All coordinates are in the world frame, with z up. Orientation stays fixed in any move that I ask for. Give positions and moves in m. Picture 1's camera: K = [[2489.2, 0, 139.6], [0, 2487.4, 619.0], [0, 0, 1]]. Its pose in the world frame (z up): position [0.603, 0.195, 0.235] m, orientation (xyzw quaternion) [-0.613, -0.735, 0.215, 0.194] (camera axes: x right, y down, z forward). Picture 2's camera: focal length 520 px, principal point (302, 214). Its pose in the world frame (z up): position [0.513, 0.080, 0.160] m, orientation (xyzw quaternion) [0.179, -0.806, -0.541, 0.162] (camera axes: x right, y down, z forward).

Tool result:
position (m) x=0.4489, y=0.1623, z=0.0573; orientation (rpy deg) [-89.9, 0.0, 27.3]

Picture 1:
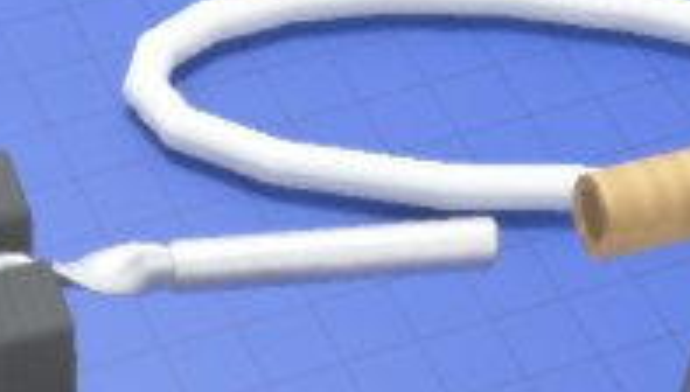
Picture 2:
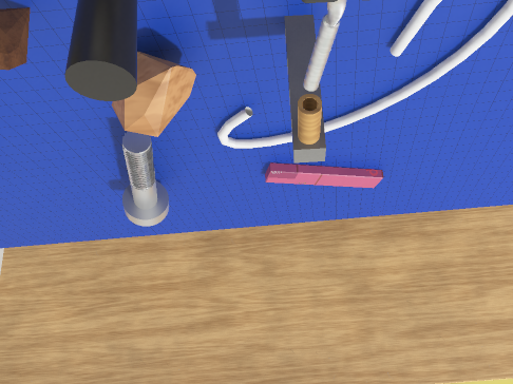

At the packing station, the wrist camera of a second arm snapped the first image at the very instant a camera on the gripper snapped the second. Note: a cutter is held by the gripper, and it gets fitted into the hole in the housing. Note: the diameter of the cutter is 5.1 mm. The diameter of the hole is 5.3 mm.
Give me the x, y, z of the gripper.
x=0.4489, y=0.1623, z=0.0573

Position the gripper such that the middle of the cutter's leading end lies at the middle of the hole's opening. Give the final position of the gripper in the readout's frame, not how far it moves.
x=0.4443, y=0.1711, z=0.0579
